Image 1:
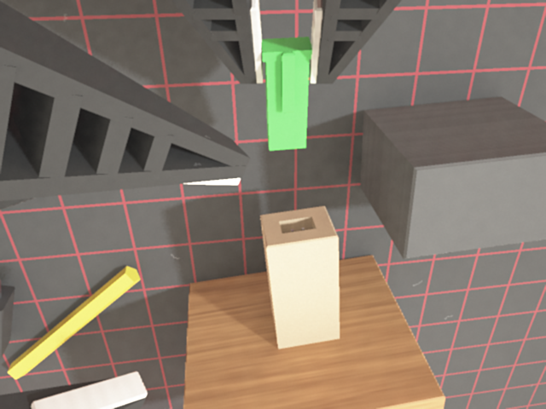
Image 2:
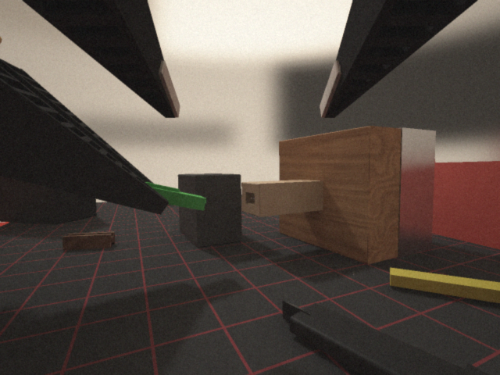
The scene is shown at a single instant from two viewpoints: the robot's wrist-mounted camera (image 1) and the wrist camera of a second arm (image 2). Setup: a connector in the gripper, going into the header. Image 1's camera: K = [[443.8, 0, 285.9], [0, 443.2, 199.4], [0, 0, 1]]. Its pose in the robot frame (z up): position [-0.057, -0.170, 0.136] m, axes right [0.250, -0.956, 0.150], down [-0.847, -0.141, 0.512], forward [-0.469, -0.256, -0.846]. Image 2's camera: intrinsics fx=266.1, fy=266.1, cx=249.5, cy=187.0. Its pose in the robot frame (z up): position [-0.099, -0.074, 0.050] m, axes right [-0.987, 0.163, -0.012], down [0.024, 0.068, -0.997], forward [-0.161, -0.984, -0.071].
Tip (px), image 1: (286, 143)
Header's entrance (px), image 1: (297, 224)
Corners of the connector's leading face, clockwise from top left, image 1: (267, 137), (302, 135), (305, 148), (269, 151)
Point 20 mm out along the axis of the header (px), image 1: (292, 161)
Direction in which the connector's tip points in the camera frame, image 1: [0.00, 0.70, 0.72]
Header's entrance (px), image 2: (249, 198)
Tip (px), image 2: (202, 203)
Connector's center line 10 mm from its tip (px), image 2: (181, 199)
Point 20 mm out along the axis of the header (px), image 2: (212, 201)
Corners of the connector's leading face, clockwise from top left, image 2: (201, 196), (207, 198), (204, 210), (198, 207)
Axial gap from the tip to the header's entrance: 25.2 mm
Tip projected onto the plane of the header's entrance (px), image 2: (251, 199)
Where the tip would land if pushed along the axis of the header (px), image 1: (292, 224)
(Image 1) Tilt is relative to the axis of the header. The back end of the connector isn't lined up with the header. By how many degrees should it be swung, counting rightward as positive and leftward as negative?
-4°
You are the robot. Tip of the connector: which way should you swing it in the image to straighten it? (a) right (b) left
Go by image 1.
a
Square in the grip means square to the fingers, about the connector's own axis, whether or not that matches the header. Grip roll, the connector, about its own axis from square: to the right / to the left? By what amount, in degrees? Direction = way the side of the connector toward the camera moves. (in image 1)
7° right
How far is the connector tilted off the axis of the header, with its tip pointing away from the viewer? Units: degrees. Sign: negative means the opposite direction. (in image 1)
14
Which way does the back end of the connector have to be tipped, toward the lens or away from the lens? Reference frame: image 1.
Away from the lens
